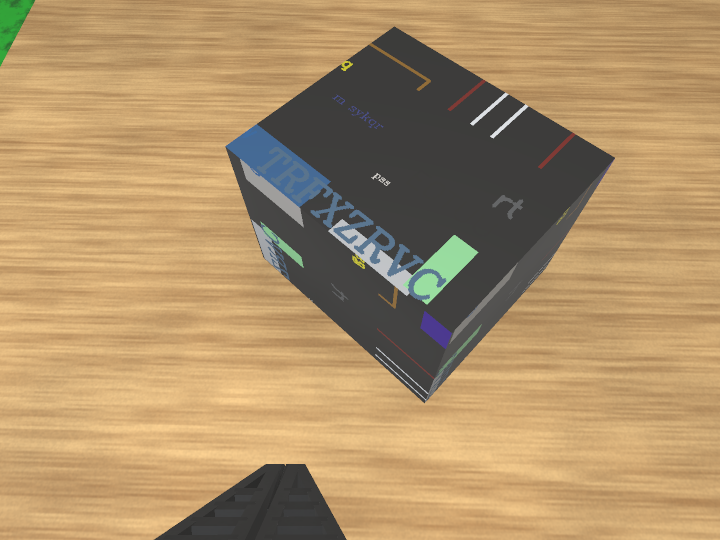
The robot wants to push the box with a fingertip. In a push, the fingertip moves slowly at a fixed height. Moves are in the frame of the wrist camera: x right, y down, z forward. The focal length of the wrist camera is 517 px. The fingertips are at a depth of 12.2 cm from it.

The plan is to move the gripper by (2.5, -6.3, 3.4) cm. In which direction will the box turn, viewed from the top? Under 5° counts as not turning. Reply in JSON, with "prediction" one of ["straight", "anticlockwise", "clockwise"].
{"prediction": "clockwise"}
